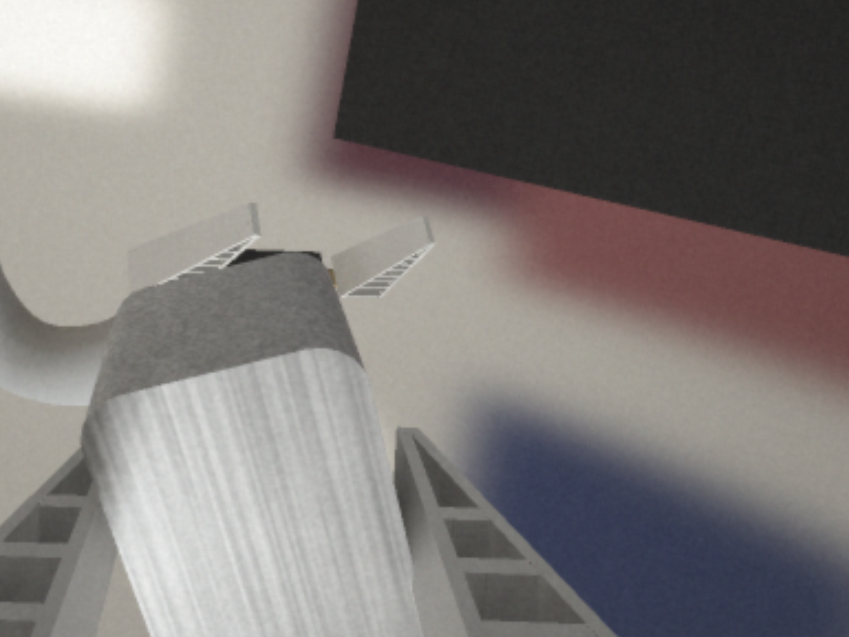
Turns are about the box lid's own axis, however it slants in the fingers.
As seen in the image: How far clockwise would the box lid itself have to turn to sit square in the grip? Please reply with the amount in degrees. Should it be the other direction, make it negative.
+14
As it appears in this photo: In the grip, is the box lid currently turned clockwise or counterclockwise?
Counterclockwise
